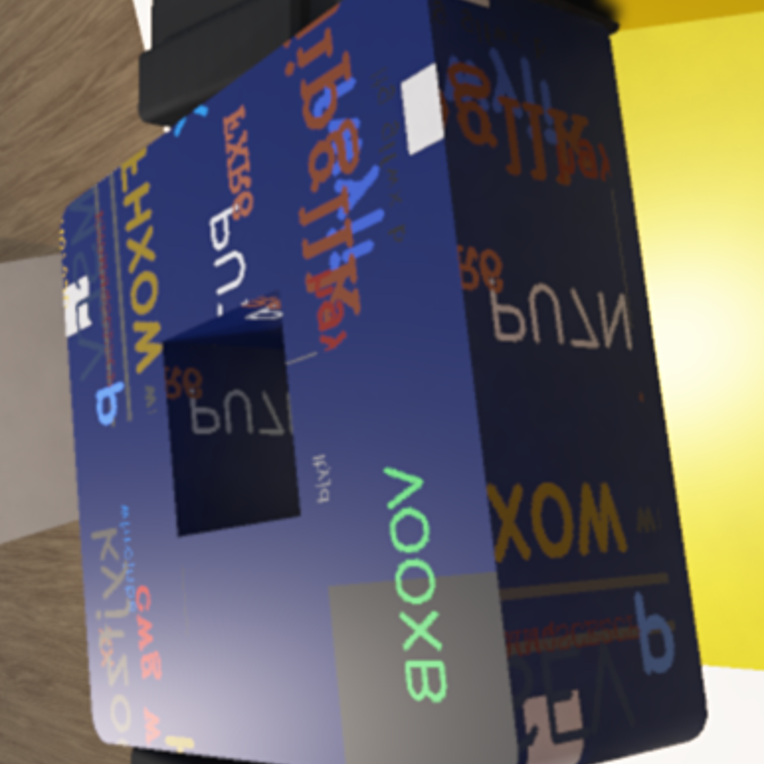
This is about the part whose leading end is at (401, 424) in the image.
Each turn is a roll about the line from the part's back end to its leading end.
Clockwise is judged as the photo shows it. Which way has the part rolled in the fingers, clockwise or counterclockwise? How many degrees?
10° counterclockwise

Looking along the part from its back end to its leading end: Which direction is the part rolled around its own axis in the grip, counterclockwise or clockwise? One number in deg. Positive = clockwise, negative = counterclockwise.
-10

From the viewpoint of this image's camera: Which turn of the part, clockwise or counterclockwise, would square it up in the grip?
Clockwise
